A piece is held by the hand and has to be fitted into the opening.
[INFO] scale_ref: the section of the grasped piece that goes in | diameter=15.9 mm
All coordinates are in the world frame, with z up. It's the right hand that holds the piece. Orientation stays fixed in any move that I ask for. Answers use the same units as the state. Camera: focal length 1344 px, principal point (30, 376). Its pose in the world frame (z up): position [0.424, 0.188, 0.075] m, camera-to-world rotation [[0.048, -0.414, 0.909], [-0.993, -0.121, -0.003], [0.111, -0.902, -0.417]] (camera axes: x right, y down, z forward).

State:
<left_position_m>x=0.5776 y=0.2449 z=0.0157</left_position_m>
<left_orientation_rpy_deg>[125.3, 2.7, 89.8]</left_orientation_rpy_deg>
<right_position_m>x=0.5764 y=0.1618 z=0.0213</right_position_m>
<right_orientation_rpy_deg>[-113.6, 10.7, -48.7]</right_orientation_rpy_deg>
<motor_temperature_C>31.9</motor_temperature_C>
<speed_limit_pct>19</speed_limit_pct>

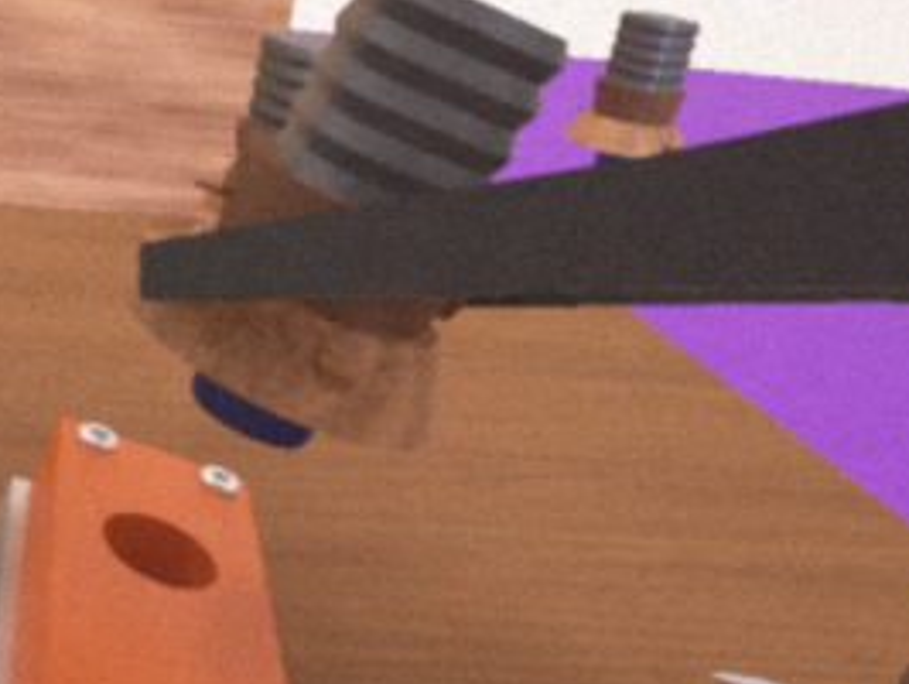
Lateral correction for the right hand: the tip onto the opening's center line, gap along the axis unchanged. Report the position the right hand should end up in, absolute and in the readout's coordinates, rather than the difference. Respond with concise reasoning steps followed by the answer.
Now at x=0.5764 y=0.1618 z=0.0213
Move by x=0.0041 y=0.0012 z=0.0003
x: 0.5764 + 0.0041 = 0.5805
y: 0.1618 + 0.0012 = 0.1630
z: 0.0213 + 0.0003 = 0.0216
=> x=0.5805 y=0.1630 z=0.0216
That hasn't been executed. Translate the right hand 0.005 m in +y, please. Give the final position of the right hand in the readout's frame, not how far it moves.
x=0.5764 y=0.1668 z=0.0213
